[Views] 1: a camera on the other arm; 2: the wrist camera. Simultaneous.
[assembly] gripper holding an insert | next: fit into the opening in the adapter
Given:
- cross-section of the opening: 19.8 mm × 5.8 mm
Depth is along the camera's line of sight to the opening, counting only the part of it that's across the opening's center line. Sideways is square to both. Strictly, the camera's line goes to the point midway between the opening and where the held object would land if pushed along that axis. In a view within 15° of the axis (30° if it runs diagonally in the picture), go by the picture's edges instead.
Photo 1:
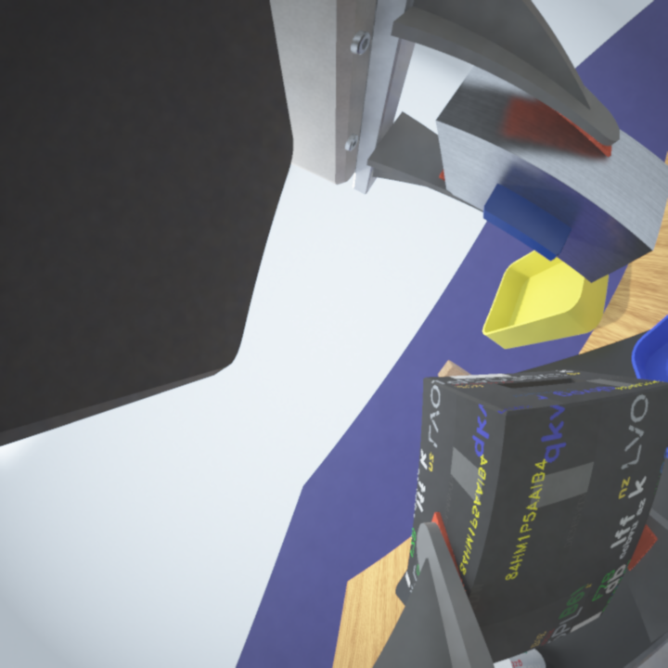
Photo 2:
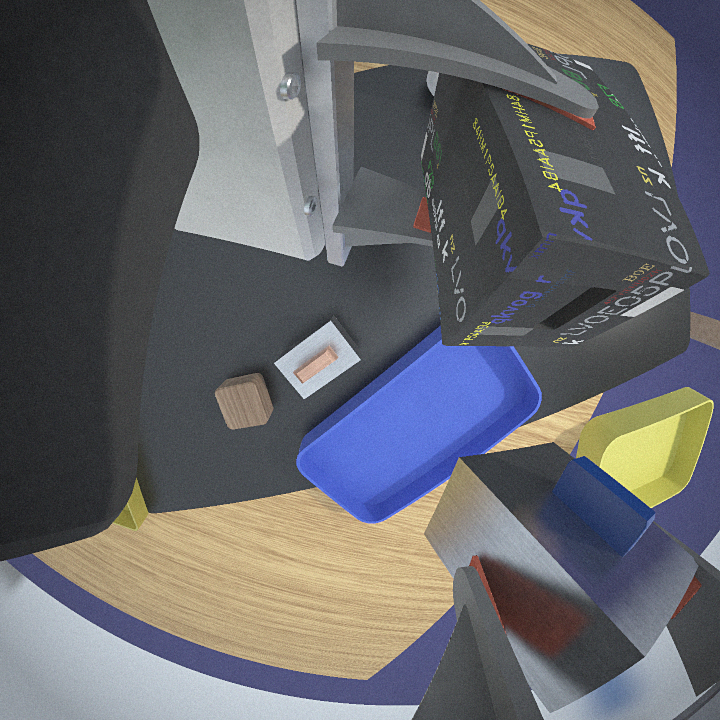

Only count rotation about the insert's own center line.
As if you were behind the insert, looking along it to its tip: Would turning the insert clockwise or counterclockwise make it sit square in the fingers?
Counterclockwise

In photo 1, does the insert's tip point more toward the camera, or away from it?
Toward
